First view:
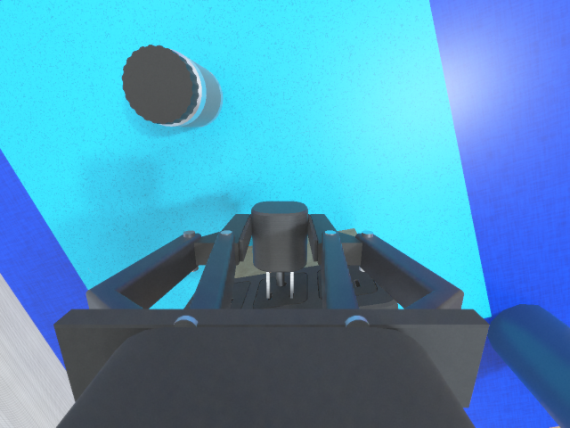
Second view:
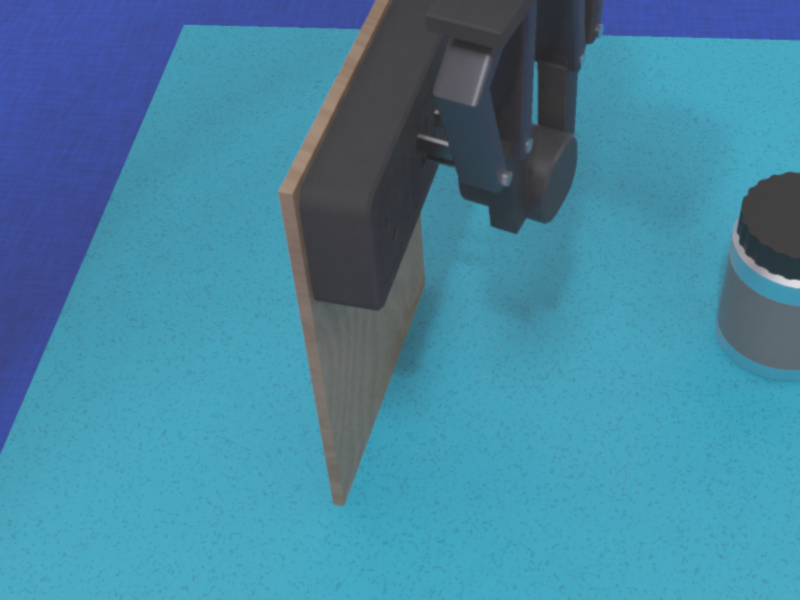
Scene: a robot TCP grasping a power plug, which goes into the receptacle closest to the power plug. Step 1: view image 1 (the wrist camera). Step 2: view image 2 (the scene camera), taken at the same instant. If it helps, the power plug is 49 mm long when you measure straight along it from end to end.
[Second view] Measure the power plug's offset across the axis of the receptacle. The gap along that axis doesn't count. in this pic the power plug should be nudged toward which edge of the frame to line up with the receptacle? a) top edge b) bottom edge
b

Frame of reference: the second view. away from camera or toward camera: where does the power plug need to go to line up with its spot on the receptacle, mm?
away from camera, 2.4 mm

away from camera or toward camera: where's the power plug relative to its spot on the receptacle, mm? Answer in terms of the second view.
toward camera, 2.4 mm

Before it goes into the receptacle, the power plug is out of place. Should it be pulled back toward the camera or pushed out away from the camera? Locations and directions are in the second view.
Pushed out

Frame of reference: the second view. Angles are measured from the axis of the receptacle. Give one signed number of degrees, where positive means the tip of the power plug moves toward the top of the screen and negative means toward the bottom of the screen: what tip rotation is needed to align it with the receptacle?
-8

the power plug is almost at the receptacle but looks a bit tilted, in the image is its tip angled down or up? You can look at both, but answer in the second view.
its tip is angled up.

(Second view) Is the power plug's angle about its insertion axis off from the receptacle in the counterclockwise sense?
Yes.

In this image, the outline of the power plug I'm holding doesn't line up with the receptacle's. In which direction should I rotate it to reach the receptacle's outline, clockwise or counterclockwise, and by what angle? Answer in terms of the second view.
Clockwise, 4°.

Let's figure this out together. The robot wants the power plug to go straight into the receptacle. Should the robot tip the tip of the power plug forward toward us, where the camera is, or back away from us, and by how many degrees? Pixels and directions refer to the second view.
Forward toward us, 9 degrees.

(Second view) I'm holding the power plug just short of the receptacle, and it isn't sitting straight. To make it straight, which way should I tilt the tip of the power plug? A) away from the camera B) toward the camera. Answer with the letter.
B
